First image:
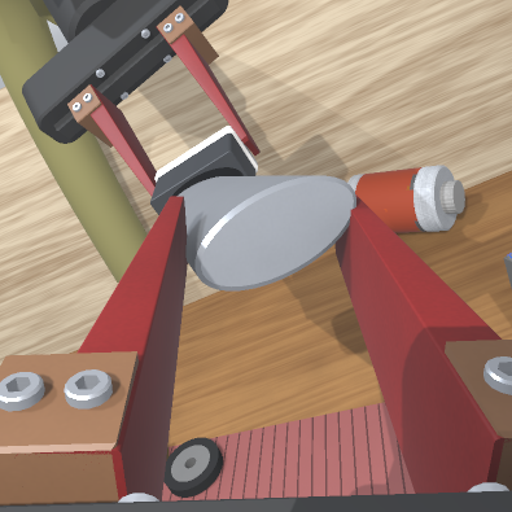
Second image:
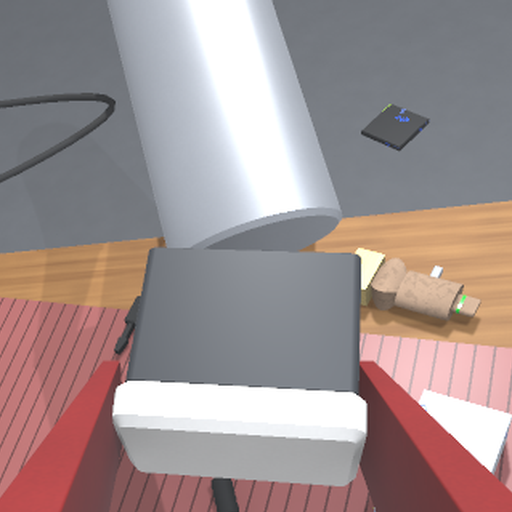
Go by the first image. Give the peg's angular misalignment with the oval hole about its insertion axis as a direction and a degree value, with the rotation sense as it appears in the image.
clockwise 7.8 deg

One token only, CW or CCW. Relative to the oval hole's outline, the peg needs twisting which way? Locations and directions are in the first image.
CCW

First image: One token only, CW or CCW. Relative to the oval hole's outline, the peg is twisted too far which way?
CW

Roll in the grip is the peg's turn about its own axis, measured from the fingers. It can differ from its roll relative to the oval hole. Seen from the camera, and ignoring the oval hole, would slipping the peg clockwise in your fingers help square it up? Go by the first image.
Yes

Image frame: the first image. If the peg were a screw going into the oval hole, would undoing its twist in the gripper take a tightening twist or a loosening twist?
It would take a tightening twist of 25.0 degrees.

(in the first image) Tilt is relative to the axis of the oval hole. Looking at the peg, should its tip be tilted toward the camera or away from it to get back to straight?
toward

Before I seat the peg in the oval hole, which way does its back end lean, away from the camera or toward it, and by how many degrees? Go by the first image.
Toward the camera, by 19.7 degrees.

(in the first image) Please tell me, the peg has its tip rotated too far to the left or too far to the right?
Too far to the left.
